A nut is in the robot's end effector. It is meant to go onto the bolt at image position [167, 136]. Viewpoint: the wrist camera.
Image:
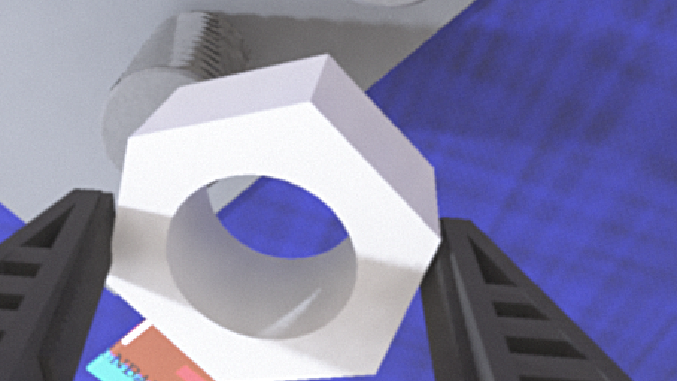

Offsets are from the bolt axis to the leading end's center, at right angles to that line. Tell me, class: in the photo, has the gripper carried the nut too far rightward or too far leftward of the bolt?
It has carried it too far rightward.
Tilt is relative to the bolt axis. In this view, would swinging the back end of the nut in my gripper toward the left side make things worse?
Yes
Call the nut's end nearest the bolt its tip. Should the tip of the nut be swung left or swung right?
It should be swung left.
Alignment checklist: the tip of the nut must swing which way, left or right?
left
